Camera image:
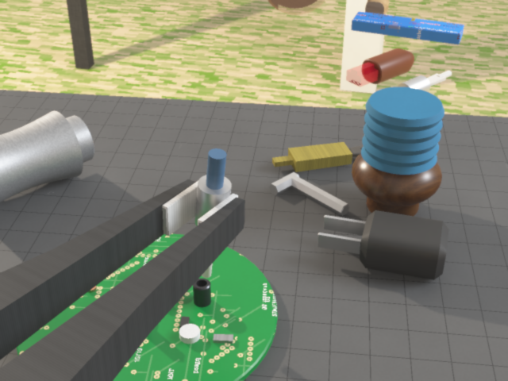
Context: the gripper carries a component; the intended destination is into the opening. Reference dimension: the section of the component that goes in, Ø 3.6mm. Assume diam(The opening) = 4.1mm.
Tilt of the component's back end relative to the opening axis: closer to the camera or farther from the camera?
closer
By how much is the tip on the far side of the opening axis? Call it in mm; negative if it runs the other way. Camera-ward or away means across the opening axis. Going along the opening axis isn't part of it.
-2
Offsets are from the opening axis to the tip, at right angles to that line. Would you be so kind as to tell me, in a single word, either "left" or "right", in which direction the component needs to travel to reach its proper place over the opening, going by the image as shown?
left
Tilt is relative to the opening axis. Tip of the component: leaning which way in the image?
Left
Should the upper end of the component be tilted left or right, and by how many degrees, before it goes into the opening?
Left, 5 degrees
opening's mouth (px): (201, 283)
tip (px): (206, 274)
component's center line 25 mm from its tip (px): (211, 222)
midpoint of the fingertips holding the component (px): (218, 201)
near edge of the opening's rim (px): (201, 286)
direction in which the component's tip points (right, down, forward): [-0.11, 0.79, 0.61]
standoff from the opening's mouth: 6 mm
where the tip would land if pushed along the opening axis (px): (206, 286)
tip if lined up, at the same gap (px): (201, 271)
